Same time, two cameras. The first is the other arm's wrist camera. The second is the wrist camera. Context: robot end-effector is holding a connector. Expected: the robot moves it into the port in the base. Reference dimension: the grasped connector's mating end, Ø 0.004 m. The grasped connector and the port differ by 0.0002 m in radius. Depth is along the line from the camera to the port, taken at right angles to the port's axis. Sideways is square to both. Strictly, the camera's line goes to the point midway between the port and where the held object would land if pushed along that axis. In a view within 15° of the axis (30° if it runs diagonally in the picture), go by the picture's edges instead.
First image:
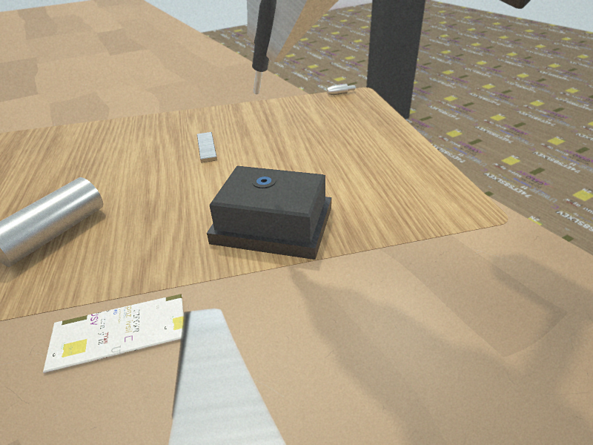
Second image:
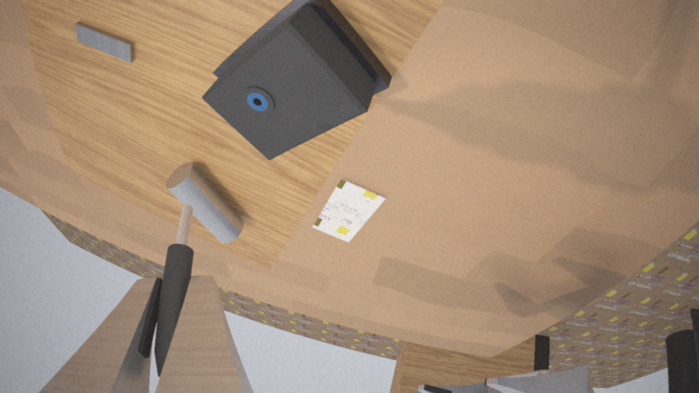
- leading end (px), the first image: [256, 92]
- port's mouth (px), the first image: [264, 180]
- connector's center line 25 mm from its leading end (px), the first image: [261, 56]
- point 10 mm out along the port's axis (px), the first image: [262, 168]
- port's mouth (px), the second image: [257, 102]
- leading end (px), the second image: [188, 207]
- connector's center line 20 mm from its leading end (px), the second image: [179, 256]
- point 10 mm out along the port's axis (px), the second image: [248, 115]
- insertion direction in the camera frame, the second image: [0.24, -0.76, 0.60]
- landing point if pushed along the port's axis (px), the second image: [256, 100]
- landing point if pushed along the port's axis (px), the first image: [264, 180]
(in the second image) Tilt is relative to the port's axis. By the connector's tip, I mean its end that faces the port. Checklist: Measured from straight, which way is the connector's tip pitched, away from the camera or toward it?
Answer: The tip is pitched 14° away from the camera.
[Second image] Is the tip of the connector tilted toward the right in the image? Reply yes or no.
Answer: no
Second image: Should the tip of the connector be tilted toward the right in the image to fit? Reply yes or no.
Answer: yes
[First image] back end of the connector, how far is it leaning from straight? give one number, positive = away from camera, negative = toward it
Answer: -18°
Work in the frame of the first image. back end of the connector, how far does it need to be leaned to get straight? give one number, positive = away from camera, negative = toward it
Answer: +18°
